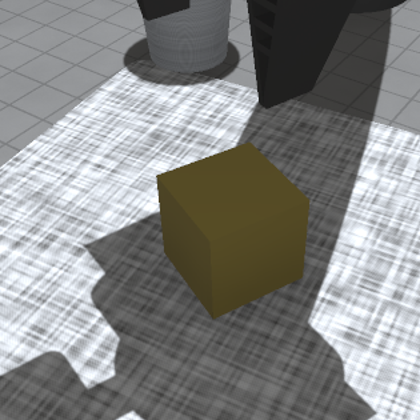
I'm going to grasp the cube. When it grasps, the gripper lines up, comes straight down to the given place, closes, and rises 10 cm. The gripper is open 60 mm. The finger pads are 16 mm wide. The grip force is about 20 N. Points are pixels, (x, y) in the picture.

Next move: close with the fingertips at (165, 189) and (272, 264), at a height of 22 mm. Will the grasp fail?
No.
